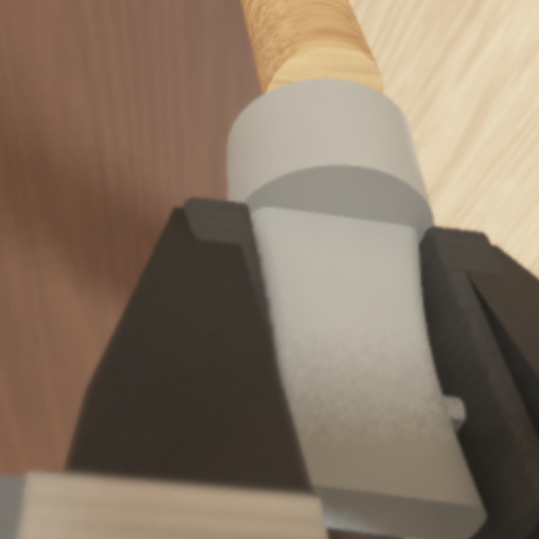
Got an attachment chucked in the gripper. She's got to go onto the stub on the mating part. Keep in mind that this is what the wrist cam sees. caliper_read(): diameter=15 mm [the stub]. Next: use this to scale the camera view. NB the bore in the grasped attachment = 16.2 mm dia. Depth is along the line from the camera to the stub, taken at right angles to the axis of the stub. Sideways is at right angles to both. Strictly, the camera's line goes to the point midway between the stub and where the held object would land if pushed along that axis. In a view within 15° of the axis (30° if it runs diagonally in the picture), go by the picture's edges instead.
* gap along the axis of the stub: 11.3 mm
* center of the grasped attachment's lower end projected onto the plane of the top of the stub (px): (301, 91)
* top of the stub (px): (324, 96)
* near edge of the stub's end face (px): (310, 50)
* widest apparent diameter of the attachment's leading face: 184 px
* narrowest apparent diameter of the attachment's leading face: 131 px
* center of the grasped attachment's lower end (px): (317, 147)
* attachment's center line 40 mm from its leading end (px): (364, 478)
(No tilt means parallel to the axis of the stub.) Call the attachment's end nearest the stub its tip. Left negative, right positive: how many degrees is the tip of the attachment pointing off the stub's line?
6°
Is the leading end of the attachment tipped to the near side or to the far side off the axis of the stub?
near side
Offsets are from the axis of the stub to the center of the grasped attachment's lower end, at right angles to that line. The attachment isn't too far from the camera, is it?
No, it isn't.
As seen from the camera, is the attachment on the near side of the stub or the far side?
near
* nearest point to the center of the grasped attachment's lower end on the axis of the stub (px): (343, 151)
